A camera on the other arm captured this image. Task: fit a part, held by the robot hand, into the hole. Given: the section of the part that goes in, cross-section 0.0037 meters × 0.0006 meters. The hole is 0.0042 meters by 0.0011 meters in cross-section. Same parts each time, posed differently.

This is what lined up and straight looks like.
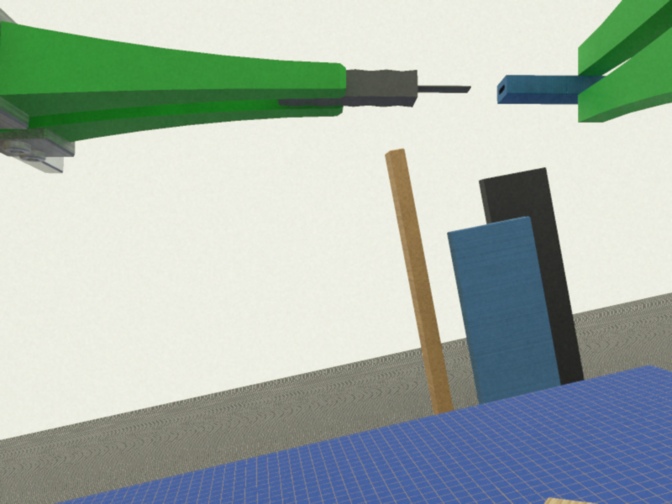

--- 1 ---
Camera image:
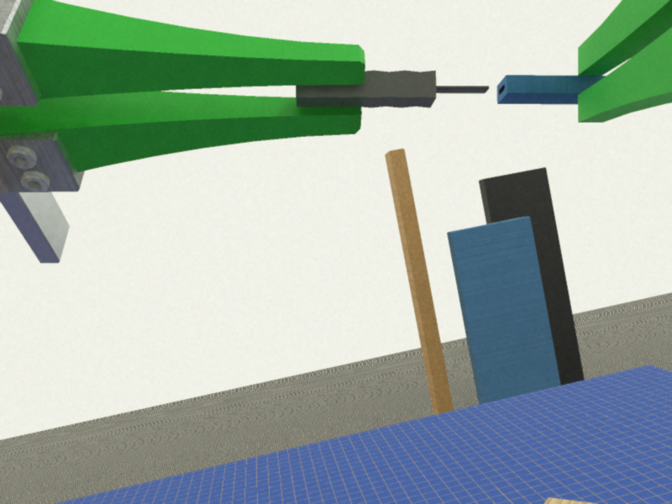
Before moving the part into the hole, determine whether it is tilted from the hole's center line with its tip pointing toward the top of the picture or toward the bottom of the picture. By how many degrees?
0 degrees

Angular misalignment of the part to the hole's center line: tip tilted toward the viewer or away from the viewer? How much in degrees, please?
0 degrees

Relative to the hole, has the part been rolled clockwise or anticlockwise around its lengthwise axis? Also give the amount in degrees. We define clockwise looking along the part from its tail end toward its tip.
0 degrees

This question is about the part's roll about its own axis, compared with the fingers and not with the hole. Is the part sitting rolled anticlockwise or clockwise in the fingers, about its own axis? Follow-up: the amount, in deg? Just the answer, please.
30 degrees clockwise

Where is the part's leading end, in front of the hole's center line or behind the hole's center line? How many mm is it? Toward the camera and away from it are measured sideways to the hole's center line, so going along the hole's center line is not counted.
0 mm
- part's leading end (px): (487, 89)
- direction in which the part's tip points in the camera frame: [1.00, 0.00, 0.02]

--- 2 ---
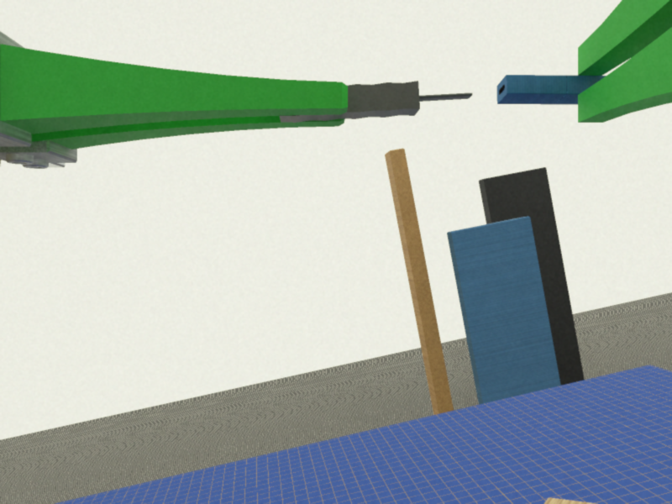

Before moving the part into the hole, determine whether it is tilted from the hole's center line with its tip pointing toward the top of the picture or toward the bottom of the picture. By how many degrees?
3 degrees up

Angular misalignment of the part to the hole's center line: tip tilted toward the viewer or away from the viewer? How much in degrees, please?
1 degree away

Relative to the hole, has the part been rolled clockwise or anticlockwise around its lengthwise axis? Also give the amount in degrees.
5 degrees clockwise

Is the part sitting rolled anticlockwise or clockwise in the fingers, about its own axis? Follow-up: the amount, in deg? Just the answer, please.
0 degrees

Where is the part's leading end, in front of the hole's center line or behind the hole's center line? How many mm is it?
0 mm
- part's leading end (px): (470, 95)
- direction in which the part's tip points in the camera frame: [1.00, -0.06, 0.03]

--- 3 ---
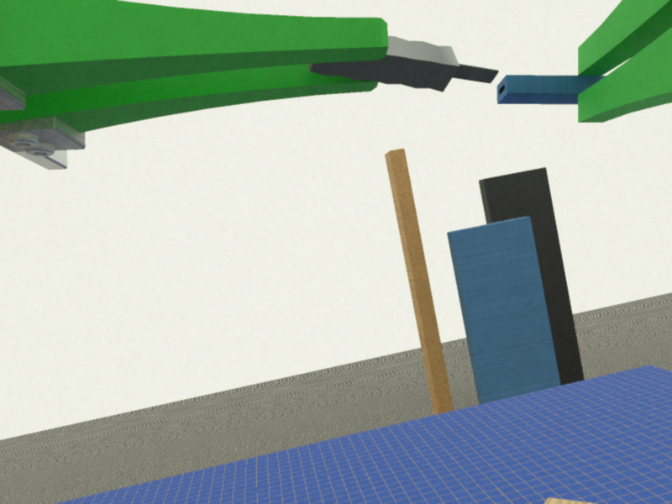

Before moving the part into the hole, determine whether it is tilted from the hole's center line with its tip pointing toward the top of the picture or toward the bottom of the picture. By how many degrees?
7 degrees down

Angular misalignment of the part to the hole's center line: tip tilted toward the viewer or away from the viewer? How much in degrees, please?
20 degrees away

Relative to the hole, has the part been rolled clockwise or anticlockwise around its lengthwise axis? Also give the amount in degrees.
28 degrees anticlockwise

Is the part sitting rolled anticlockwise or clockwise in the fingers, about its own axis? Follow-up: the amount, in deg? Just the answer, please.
28 degrees anticlockwise

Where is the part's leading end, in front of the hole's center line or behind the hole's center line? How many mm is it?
2 mm in front
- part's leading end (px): (494, 76)
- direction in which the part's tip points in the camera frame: [0.93, 0.03, 0.38]

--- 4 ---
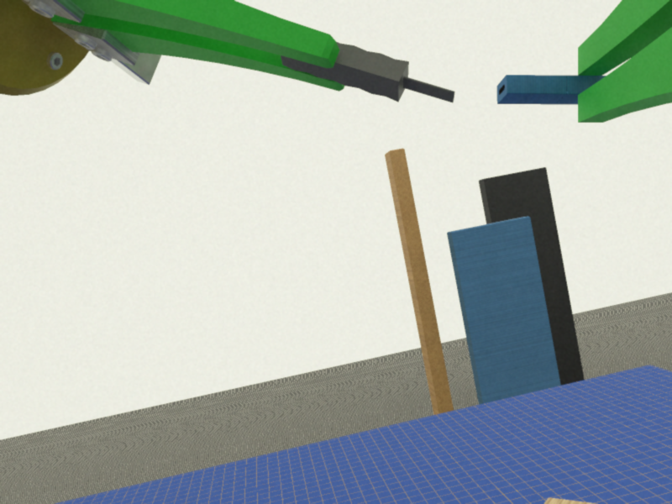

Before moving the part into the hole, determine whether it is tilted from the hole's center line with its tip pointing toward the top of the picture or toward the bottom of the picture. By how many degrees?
16 degrees down

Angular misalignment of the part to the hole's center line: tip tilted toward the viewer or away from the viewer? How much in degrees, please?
21 degrees toward

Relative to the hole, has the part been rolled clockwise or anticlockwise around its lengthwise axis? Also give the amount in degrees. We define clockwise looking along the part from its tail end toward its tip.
19 degrees anticlockwise

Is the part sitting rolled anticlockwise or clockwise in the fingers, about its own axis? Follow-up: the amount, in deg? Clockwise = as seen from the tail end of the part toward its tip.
19 degrees anticlockwise

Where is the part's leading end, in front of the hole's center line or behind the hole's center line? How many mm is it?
1 mm behind
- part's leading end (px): (453, 97)
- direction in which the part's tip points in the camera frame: [0.91, 0.35, -0.24]

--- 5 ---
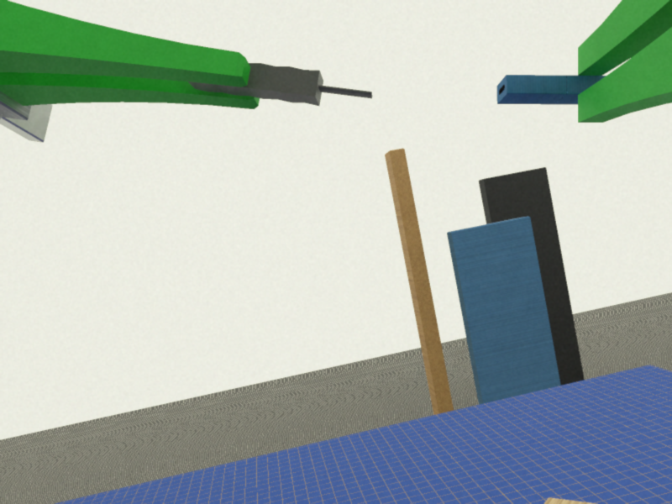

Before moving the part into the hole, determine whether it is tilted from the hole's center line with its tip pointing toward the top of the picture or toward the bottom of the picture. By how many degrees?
6 degrees down

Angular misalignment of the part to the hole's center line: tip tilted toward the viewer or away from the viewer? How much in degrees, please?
10 degrees toward

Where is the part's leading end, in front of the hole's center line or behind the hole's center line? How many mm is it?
2 mm behind
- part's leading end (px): (371, 95)
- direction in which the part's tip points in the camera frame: [0.98, 0.15, -0.12]
